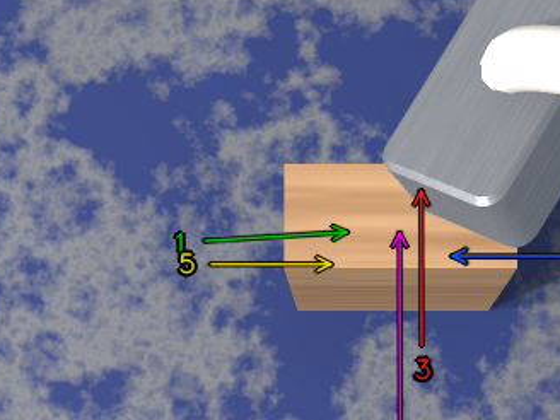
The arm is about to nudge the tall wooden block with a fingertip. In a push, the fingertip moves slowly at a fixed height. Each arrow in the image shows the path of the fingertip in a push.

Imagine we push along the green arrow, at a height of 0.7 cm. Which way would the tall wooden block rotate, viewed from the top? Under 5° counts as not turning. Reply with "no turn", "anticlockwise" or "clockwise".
clockwise

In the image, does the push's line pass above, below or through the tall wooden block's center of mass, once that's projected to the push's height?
Above it

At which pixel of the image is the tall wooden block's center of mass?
(396, 244)

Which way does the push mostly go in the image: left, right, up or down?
right
